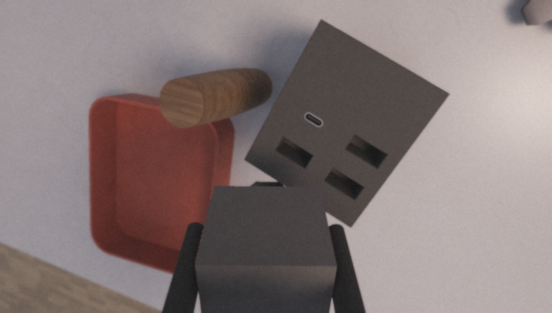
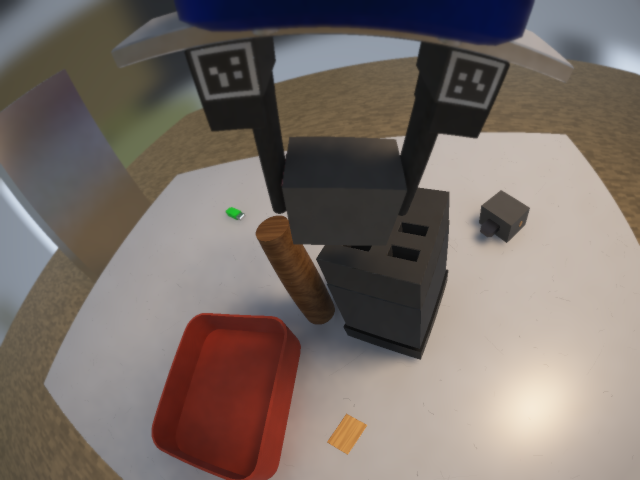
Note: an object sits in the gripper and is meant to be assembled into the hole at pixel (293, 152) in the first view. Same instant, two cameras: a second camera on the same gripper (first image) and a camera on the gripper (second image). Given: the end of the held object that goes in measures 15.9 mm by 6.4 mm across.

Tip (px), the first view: (267, 185)
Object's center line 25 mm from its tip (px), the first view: (266, 221)
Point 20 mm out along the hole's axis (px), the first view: (284, 163)
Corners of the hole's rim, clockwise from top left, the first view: (282, 136), (312, 155), (304, 168), (275, 150)
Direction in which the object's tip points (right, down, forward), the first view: [-0.02, -0.50, 0.87]
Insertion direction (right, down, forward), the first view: [0.25, -0.24, 0.94]
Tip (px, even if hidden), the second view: (338, 240)
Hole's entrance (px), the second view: (358, 243)
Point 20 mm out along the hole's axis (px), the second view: (351, 219)
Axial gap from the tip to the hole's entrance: 17.9 mm
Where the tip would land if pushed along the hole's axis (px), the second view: (345, 260)
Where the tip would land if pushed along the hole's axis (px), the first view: (277, 173)
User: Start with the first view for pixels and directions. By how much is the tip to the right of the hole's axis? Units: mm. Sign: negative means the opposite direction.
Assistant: -8.6
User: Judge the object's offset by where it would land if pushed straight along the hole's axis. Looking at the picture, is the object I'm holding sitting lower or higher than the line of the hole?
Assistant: lower
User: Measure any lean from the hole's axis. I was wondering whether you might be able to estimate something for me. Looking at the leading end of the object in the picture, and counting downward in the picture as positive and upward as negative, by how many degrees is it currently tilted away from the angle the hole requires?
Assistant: -15°
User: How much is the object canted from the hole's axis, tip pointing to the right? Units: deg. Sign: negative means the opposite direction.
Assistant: -15
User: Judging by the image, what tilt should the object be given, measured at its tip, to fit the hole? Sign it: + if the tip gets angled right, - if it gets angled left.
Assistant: 15°
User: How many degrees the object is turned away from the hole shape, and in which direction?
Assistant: 26° counterclockwise
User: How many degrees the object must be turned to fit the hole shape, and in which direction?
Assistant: 26° clockwise
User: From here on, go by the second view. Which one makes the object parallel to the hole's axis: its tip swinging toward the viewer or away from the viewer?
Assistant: Toward
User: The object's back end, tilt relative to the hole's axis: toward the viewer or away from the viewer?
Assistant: Toward
